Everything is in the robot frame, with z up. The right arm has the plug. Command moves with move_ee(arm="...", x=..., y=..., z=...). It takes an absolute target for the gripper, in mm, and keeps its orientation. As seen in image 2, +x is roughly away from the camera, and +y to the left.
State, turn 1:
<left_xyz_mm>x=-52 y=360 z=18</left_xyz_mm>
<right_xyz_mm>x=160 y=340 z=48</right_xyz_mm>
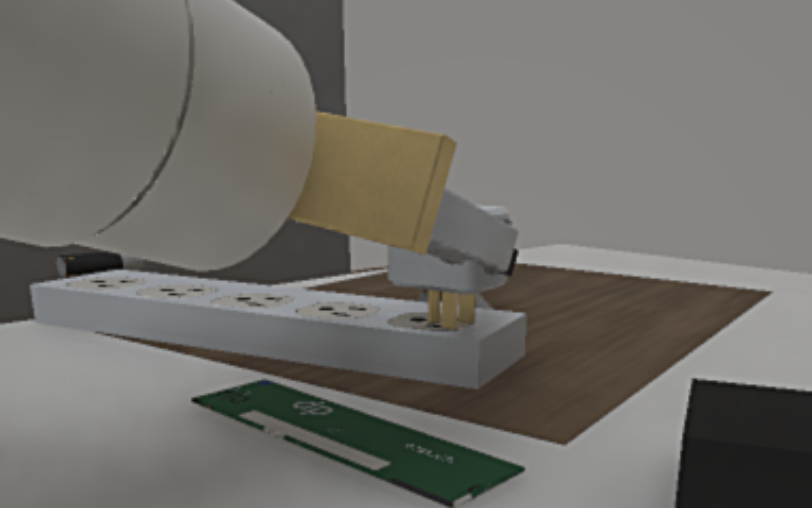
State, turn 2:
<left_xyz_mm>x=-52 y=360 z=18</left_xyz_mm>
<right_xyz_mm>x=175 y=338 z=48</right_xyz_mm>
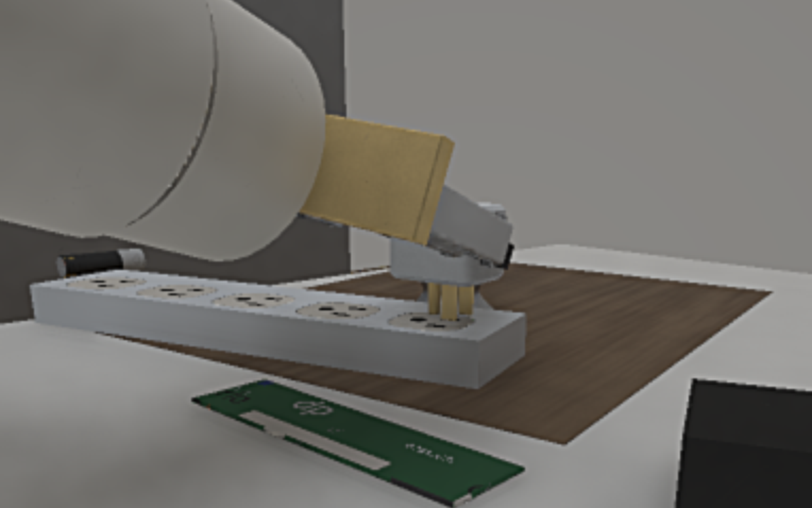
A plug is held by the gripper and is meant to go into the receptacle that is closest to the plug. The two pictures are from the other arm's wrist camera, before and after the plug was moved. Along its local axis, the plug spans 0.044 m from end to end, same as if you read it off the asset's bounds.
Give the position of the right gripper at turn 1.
x=160 y=340 z=48
